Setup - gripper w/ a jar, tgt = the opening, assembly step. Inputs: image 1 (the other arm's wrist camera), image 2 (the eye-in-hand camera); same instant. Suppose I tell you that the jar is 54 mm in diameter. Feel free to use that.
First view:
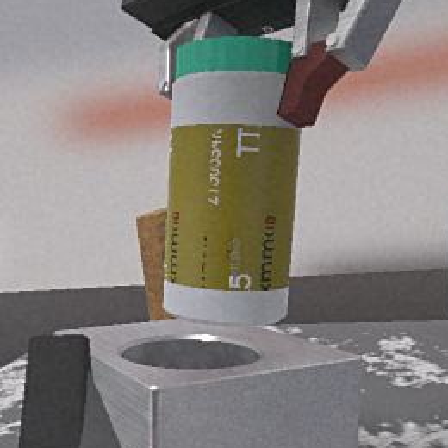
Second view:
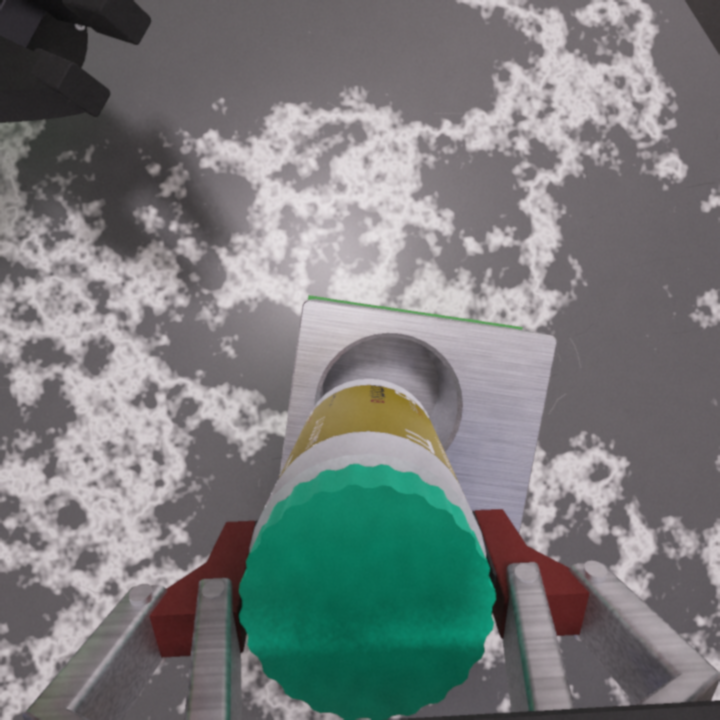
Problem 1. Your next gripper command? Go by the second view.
Swing the jar's back end 3 degrees right, pivoting on its leading end. Shift the jar 9.9 mm right and 11.0 mm up in the image. Then guide it straight in.
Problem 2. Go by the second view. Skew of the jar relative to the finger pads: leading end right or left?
right
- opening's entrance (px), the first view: [190, 350]
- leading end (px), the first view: [223, 313]
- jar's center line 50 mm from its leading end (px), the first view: [230, 199]
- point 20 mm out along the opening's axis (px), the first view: [190, 306]
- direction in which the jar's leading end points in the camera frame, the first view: [-0.03, 0.98, 0.18]
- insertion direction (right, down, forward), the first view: [0.01, 0.99, 0.14]
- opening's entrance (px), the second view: [388, 407]
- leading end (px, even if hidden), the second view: [368, 442]
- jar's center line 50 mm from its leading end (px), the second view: [367, 489]
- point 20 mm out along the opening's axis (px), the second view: [393, 417]
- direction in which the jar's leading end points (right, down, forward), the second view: [0.02, -0.14, 0.99]
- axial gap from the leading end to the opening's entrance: 17.1 mm
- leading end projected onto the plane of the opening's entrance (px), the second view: [366, 431]
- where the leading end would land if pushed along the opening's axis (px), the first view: [223, 351]
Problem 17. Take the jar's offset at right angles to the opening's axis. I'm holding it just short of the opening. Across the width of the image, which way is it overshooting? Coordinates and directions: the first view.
To the right.
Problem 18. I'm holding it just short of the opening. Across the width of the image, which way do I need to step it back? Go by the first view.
To the left.
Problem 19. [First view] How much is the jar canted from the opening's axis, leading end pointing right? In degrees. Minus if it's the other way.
-3
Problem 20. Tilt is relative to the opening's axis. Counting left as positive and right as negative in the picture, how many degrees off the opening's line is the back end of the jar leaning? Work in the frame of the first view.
-3°
